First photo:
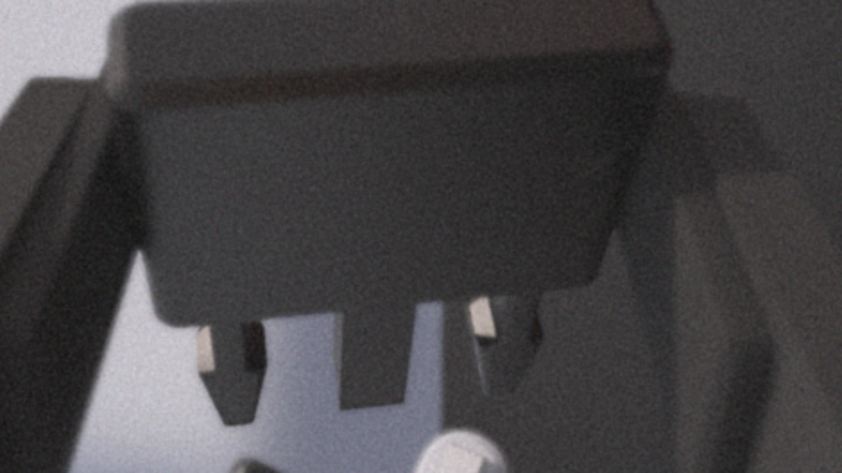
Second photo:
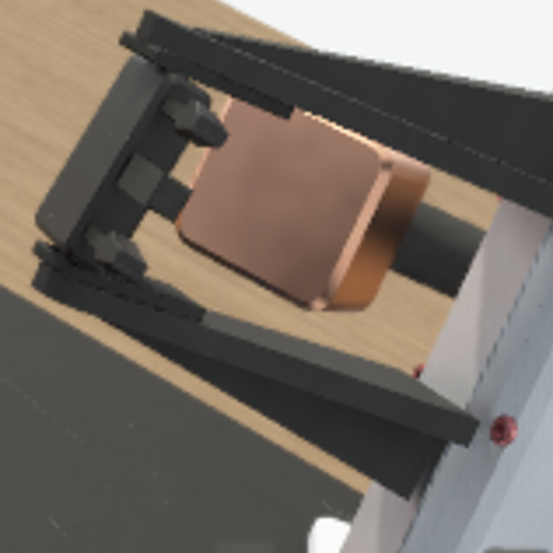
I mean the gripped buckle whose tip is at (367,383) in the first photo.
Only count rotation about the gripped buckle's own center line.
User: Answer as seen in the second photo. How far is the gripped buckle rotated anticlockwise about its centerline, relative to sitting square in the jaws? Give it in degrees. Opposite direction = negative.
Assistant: -9.0
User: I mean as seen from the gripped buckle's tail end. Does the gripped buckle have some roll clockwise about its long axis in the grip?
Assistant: No
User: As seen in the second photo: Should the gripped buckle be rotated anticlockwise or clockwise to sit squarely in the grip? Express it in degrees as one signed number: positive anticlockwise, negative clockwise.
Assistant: 9.0
